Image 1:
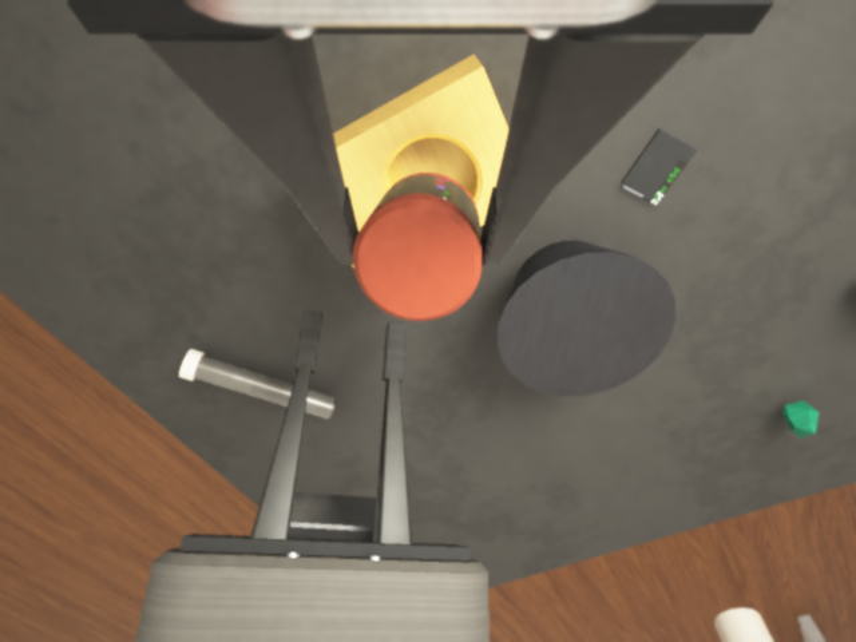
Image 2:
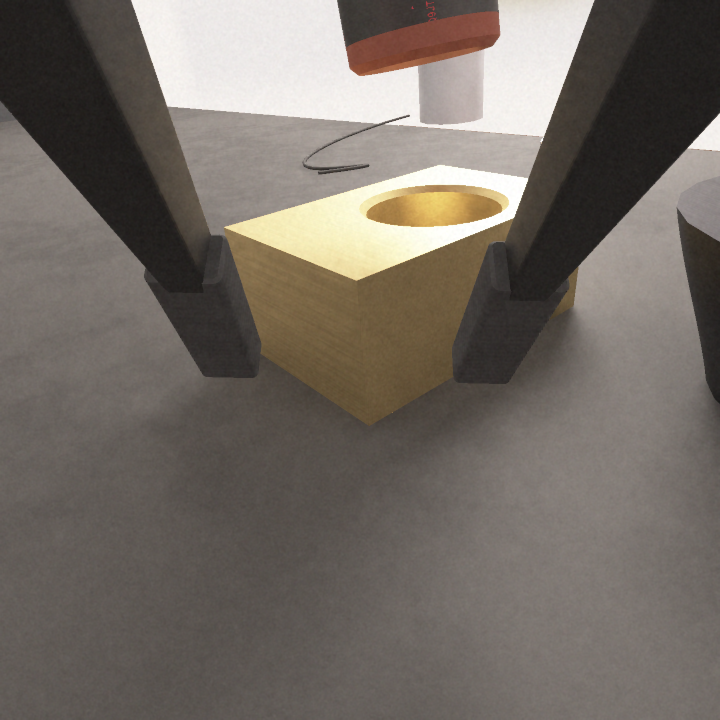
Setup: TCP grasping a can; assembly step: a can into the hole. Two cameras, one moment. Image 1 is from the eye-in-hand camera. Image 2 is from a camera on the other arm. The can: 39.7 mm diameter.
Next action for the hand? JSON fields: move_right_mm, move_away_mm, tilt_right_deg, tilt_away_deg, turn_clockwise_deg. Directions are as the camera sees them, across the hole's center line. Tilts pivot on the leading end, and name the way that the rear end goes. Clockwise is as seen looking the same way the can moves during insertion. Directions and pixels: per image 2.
{"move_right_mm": 1.8, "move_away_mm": 2.4, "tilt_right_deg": 7, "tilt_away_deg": -6, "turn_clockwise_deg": 0}
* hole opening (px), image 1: (432, 185)
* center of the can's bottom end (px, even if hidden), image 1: (427, 224)
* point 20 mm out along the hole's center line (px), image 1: (433, 202)
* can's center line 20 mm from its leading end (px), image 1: (423, 239)
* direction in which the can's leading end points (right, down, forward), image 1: [0.09, -0.44, 0.90]
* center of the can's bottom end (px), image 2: (424, 61)
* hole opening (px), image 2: (433, 203)
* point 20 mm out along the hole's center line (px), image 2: (432, 133)
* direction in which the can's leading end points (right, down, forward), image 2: [0.19, 0.90, 0.40]
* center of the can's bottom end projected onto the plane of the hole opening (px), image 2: (426, 205)
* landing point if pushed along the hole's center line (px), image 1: (426, 189)

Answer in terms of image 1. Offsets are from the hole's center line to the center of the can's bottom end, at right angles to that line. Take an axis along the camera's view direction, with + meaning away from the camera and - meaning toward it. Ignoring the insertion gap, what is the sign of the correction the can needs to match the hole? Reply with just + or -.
-
